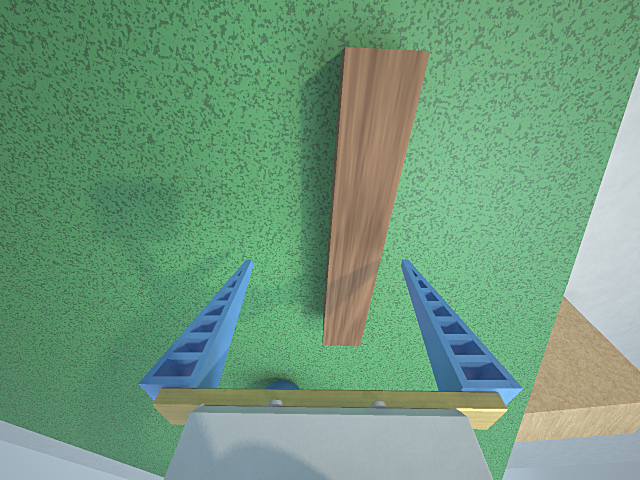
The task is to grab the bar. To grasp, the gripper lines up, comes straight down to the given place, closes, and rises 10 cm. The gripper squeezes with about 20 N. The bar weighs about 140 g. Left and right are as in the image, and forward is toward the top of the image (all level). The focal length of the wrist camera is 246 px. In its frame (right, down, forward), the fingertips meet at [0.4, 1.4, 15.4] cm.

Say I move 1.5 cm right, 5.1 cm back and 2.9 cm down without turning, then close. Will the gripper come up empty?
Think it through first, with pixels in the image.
Open fingertips: [287, 285] and [398, 285]
Their height above the table: 1.2 cm
Way in: clear.
The fingers overlap it by 1.8 cm from their tips.
Width at the pads: 3.4 cm
Once gripped, the pads press on it head-on.
Weight: about 140 g
Center of mass: [353, 241], 4.8 cm horizontally from the middle of where it's gripped
The pads can hold that.
Answer: No.

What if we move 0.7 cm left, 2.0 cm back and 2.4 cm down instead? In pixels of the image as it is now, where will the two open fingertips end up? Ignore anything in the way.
[255, 261] and [378, 261]

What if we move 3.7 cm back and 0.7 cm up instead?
[258, 310] and [393, 310]

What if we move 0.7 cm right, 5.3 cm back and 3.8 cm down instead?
[279, 279] and [386, 279]

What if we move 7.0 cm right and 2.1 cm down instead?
[359, 243] and [495, 243]

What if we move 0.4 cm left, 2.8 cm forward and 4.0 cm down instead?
[254, 193] and [389, 192]

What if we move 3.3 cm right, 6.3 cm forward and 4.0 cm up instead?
[290, 202] and [565, 200]
